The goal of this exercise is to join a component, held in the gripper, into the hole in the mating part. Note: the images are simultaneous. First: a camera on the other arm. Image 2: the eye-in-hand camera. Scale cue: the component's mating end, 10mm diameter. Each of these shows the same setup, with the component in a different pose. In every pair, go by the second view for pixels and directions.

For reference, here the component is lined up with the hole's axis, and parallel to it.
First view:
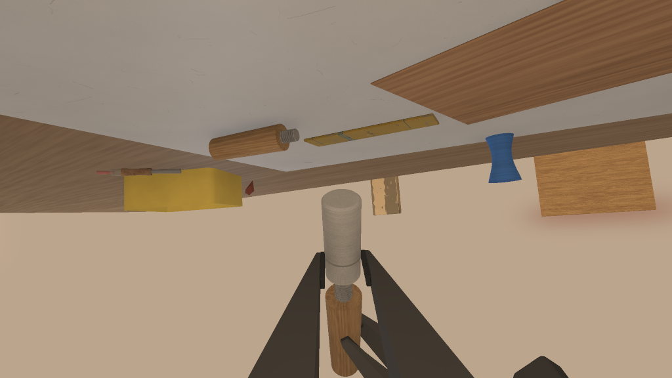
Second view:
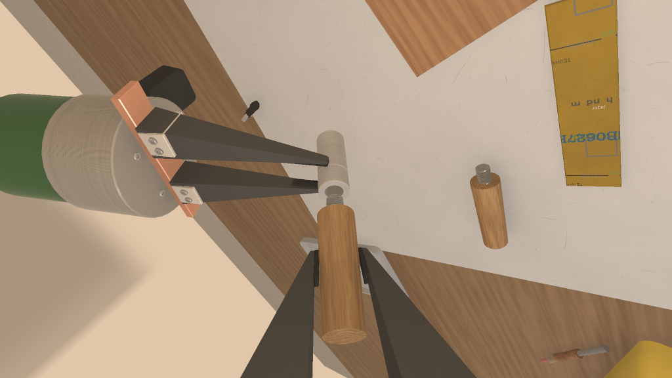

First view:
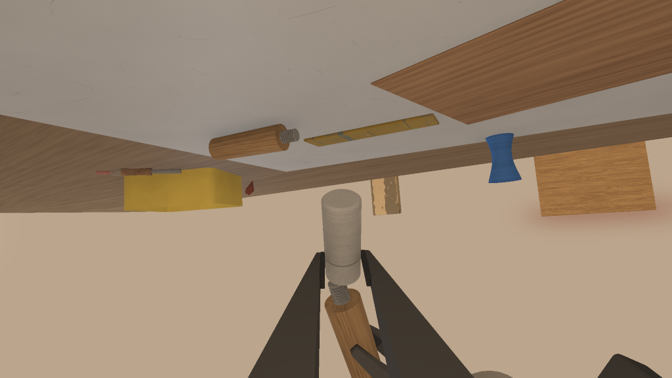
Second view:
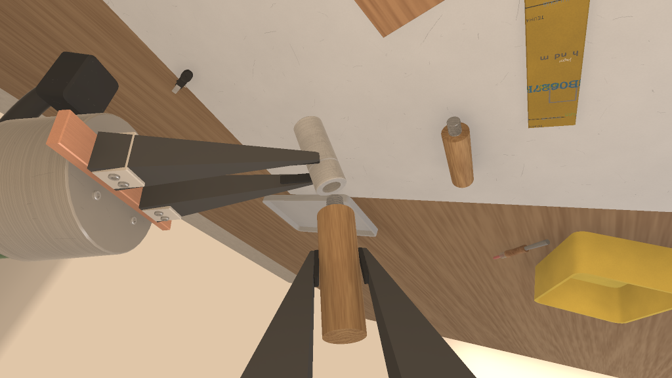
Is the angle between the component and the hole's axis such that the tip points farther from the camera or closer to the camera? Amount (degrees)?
17° farther
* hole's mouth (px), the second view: [331, 187]
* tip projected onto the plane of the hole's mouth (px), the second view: [331, 190]

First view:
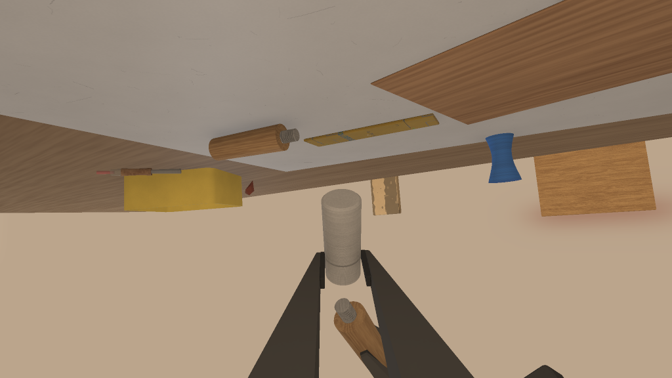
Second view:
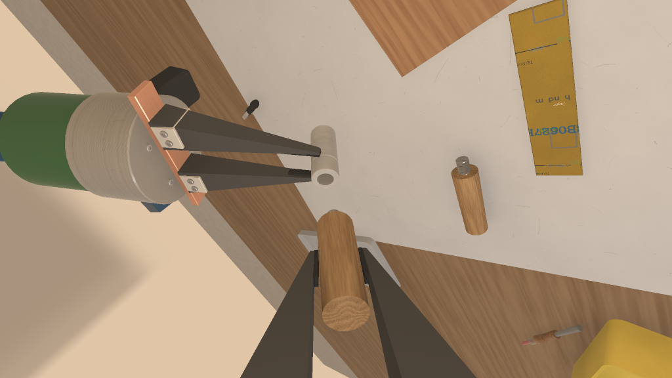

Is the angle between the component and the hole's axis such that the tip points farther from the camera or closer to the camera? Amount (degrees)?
22° farther
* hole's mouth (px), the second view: [325, 179]
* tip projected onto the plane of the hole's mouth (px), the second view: [331, 180]
